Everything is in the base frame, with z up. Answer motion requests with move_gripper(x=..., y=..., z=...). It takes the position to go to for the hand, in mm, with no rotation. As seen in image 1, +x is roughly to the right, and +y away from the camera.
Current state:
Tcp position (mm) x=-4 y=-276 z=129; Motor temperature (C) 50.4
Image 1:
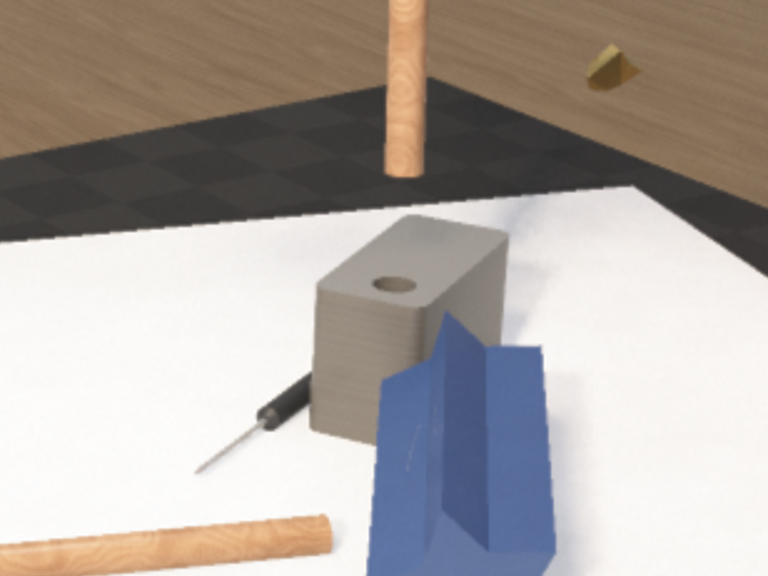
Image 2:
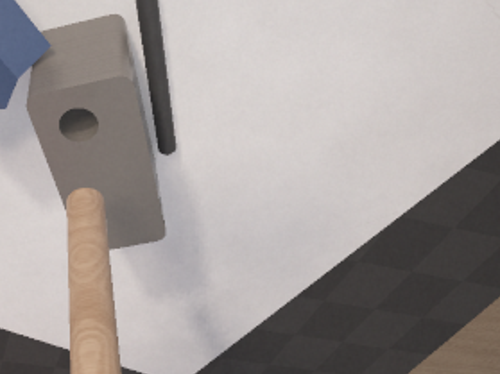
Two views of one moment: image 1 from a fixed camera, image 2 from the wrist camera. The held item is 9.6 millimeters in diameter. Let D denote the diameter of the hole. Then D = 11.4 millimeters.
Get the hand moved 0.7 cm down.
move_gripper(x=-4, y=-276, z=122)
